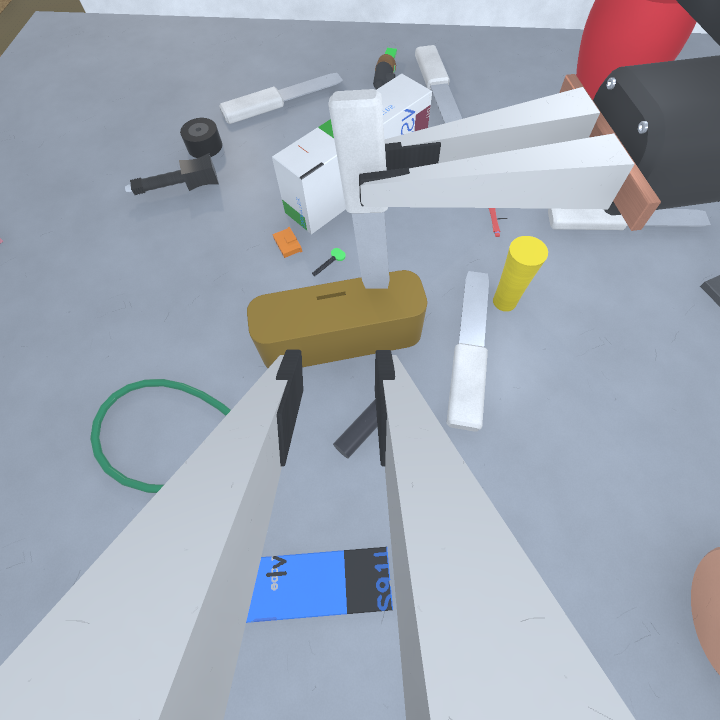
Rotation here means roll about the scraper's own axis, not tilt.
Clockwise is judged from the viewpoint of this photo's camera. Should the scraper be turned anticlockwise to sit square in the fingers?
Yes

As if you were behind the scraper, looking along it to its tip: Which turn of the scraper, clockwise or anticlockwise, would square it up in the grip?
Anticlockwise

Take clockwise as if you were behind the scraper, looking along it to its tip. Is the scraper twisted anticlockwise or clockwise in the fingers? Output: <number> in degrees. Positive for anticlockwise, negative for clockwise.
-13.0

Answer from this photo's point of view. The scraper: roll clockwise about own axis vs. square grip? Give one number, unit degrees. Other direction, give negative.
13.0
